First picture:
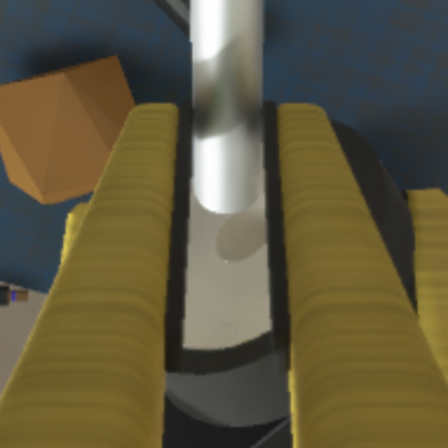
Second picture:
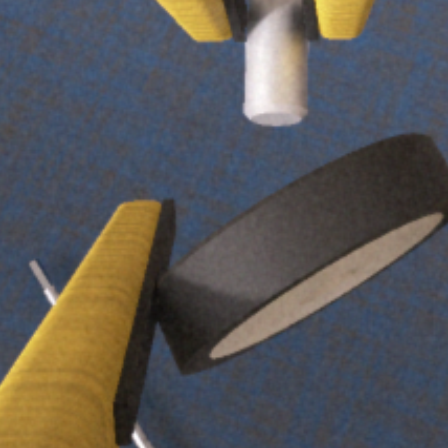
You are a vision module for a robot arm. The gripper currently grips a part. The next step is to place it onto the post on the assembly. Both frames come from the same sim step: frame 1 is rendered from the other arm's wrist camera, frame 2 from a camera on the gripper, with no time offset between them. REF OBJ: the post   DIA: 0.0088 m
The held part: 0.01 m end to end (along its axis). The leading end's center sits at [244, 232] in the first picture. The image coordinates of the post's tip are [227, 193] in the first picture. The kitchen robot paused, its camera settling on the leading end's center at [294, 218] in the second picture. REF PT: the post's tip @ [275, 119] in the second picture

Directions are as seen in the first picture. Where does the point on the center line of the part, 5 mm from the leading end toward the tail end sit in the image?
[260, 255]

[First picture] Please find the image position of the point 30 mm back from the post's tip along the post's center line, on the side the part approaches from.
[227, 351]

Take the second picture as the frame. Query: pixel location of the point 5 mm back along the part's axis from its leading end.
[312, 252]

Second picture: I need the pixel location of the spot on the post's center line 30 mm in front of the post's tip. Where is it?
[271, 360]

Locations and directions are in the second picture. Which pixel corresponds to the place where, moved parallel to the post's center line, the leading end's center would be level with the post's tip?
[295, 128]

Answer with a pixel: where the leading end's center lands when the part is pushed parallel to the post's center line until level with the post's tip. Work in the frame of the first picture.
[244, 165]

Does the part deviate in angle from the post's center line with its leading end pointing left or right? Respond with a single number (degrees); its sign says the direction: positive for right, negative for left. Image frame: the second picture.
-29

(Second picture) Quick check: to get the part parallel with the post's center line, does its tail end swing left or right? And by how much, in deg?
Left, 29°

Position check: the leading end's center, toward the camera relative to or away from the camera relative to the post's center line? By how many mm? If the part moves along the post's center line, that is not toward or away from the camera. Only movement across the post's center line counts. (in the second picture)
Away, 5 mm

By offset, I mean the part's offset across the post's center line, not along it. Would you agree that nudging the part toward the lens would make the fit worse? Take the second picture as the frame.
No

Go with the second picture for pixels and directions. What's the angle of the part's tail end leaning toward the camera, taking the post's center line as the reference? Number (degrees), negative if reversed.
2

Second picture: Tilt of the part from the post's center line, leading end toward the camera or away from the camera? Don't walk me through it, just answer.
Away

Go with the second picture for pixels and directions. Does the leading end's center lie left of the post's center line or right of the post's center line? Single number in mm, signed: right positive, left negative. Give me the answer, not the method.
3
